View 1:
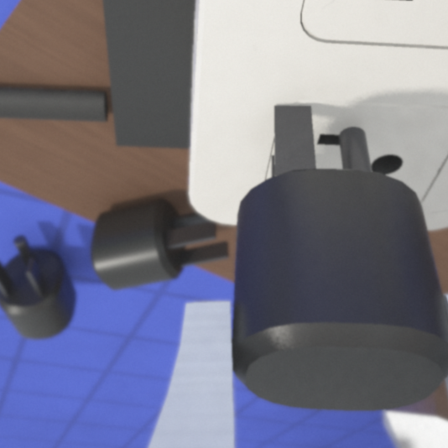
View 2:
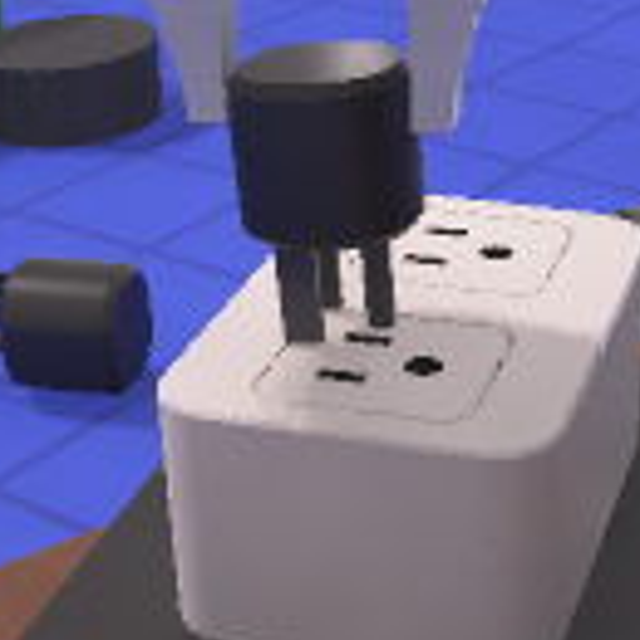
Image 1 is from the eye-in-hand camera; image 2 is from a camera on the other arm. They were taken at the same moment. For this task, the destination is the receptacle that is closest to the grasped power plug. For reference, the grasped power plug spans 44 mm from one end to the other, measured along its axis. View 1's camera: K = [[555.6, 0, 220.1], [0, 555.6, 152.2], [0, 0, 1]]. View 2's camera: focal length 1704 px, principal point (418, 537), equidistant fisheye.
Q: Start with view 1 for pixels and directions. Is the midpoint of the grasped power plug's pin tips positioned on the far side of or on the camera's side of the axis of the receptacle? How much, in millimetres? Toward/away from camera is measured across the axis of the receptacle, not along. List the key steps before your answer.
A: View 1: tip at (318, 133), receptacle at (357, 163)
View 2: tip at (346, 325), receptacle at (386, 361)
Let g be the gap along the axis, d the offset away from view 1's camera, and s the offset to the right in view 1
s ≈ -5.7 mm
In view 1 it looks -6.8 mm out along the axis: 0.78 g + 0.63 d + 0.02 s = -6.8
In view 2 it looks 5.9 mm out along the axis: 0.88 g - 0.47 d + 0.02 s = 5.9
Solving: g = 0.7 mm, d = -11.5 mm
=> camera's side, 11.5 mm
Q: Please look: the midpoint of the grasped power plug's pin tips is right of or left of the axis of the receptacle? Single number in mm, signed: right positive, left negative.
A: -5.7
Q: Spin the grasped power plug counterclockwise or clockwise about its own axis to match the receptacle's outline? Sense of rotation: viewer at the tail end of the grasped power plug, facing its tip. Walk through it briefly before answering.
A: Across its tip, its midline runs from (273, 132) to (364, 134)
Matched to the receptacle, that would run from (273, 129) to (363, 137)
So it's rolled about 6° counterclockwise
=> clockwise
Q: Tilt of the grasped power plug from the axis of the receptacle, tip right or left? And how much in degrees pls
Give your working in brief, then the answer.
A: Tip at (318, 133)
30 mm back along its center line: (332, 282)
If it were straight, that would be at (346, 283)
The difference has a component of 13.8 px left
At about 7.05 px/mm, that's 13.8 / 7.05 = 2.0 mm
Its tail end leans asin(2.0 / 30) = 4° that way, so its tip points right
=> right, 4 degrees
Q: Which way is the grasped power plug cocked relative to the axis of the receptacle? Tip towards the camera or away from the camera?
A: away
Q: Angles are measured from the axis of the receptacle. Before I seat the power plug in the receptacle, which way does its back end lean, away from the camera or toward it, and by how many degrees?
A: Toward the camera, by 2 degrees.
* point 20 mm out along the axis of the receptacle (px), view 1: (378, 252)
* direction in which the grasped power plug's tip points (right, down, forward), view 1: [0.06, -0.74, 0.67]
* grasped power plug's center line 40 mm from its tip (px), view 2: (321, 87)
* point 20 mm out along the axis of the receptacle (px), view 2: (384, 243)
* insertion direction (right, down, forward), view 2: [0.01, 0.83, 0.56]
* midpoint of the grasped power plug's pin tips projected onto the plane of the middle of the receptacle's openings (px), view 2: (346, 329)
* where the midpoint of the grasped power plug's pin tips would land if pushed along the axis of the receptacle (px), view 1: (318, 130)
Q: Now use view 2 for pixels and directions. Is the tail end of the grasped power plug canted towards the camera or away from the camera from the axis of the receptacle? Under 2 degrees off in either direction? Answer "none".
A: none
